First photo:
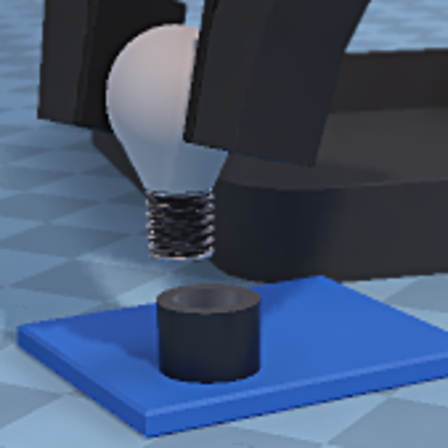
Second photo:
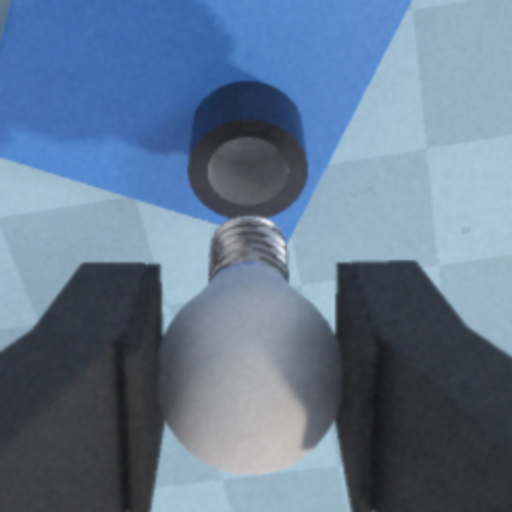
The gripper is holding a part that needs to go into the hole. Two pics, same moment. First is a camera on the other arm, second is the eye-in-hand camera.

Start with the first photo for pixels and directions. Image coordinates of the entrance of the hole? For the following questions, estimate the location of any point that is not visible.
[208, 298]
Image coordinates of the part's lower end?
[181, 254]
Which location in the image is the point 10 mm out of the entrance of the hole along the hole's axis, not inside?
[207, 243]
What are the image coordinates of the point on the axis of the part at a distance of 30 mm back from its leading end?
[175, 76]
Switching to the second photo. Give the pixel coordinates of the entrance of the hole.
[247, 172]
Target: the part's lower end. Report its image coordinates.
[248, 244]
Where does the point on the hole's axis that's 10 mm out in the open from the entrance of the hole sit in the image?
[248, 208]
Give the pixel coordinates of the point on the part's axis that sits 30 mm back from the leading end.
[249, 396]
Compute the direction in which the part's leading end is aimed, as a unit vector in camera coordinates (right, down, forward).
[0.01, -0.50, 0.86]
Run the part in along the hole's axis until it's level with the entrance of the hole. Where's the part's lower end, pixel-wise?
[248, 208]
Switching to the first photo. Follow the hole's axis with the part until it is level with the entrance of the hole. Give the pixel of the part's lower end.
[182, 307]
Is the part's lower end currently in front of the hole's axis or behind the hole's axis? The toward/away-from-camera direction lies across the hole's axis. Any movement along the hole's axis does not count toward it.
In front
